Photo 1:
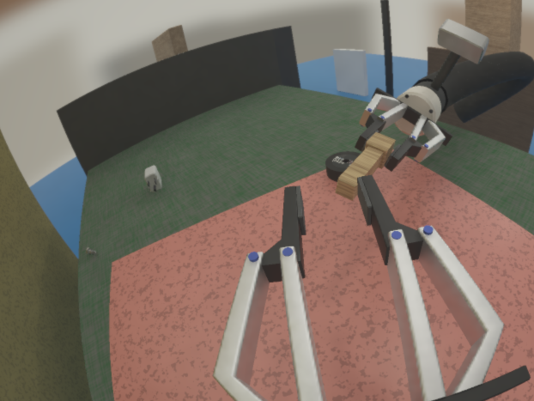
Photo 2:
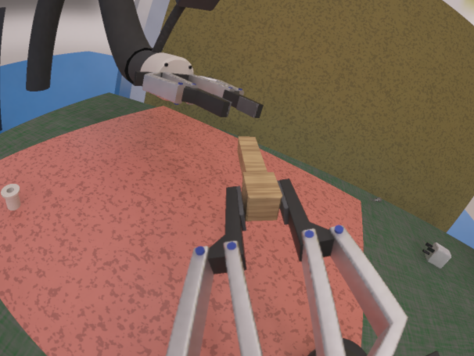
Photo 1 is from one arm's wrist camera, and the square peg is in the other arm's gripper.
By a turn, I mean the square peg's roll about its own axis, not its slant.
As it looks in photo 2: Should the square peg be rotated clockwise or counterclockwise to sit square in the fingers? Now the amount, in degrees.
Counterclockwise, 11°
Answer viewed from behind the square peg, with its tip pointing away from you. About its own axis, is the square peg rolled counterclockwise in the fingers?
No
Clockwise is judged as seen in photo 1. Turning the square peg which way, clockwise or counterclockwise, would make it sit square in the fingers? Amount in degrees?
Clockwise, 11°
